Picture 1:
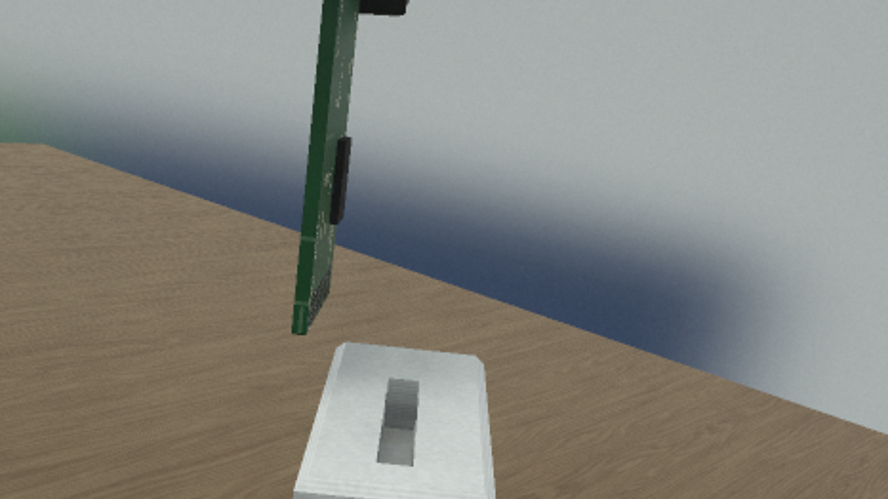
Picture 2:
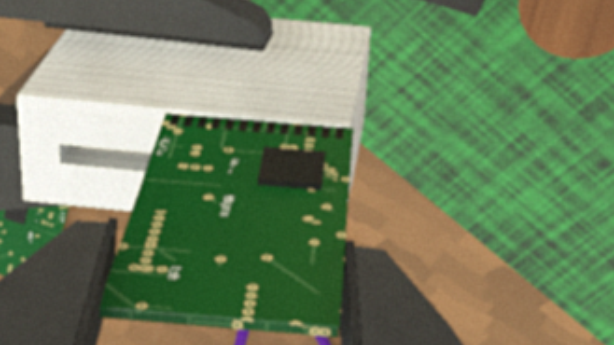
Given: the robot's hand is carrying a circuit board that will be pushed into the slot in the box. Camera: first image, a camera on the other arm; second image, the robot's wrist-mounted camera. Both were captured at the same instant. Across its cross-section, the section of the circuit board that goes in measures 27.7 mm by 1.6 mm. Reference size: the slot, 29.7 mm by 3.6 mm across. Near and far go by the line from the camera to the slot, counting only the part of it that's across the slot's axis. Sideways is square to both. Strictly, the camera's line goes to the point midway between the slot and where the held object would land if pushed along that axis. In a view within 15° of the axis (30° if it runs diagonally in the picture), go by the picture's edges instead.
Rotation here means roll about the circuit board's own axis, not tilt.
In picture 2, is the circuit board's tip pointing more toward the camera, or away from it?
Away
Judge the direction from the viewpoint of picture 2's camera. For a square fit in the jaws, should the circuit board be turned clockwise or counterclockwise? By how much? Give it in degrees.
Clockwise, 3°
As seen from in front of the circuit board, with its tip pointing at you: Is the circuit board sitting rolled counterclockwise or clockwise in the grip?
Clockwise
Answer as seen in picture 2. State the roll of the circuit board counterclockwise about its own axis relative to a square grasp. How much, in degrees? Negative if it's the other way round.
3
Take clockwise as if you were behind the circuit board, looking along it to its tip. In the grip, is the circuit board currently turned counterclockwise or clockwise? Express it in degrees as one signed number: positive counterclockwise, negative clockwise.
3
